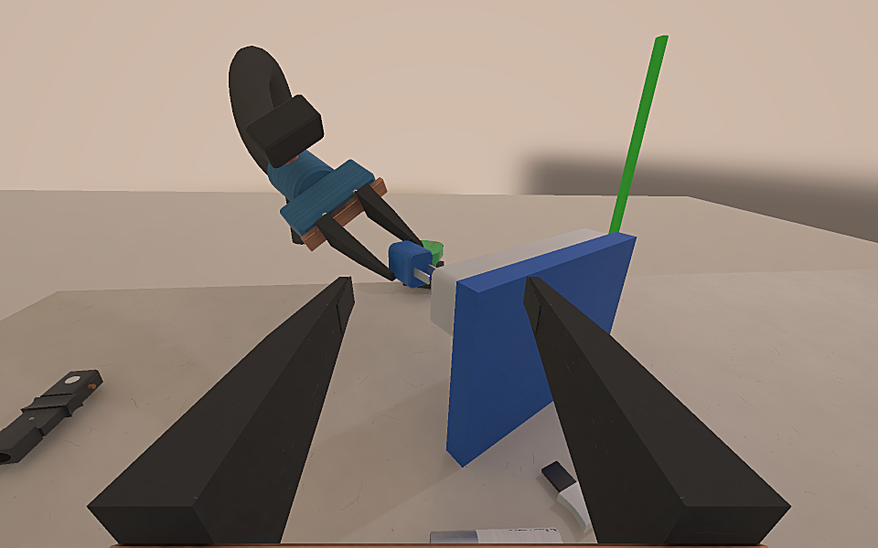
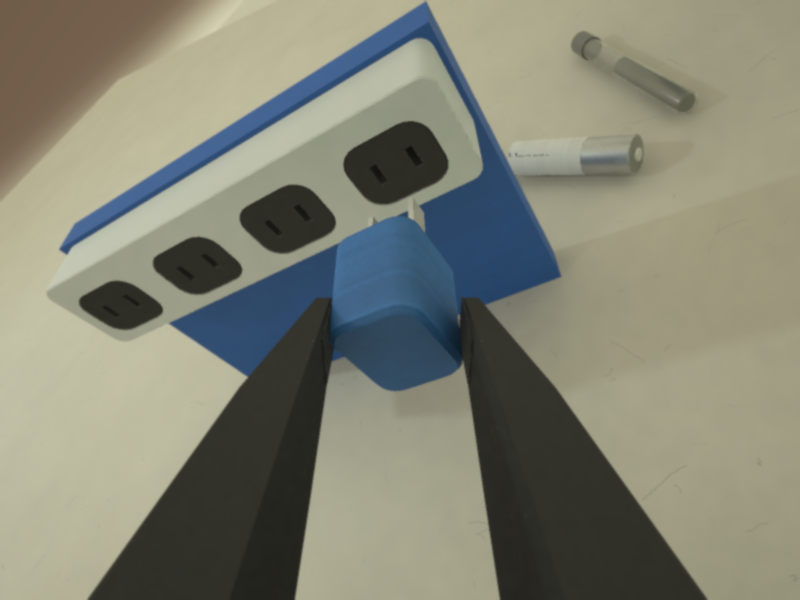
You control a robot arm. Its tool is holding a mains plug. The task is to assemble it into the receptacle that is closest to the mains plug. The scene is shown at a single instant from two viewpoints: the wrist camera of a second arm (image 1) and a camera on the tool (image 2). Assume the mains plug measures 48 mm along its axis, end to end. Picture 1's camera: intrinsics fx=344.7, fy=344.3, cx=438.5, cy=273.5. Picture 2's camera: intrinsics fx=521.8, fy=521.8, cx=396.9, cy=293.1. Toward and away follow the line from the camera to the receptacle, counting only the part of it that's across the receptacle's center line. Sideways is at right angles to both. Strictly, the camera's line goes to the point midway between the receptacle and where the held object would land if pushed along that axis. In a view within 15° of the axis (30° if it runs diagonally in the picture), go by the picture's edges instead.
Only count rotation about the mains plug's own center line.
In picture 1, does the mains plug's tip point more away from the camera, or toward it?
toward

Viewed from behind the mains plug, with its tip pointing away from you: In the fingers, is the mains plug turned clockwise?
no

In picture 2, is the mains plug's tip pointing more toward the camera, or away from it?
away
